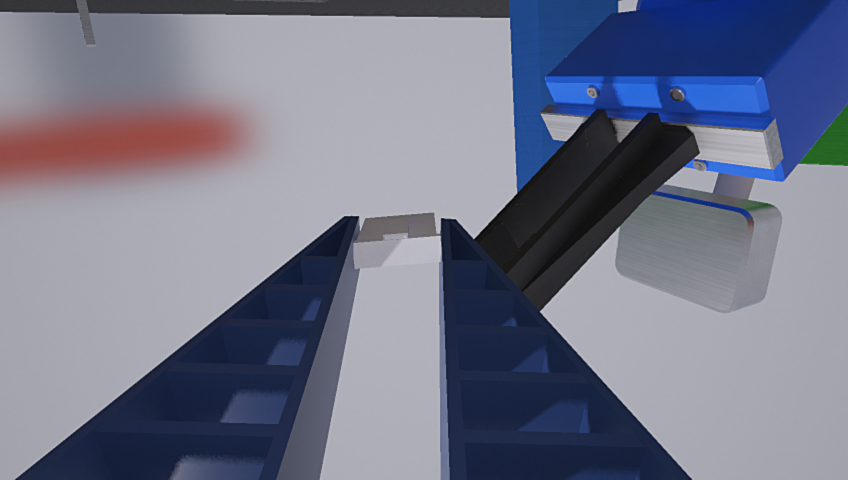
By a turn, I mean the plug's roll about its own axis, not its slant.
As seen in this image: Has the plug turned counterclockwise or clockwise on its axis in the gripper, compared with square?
counterclockwise
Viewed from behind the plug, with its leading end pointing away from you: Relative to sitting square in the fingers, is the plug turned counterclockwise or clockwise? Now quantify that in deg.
6.3° counterclockwise
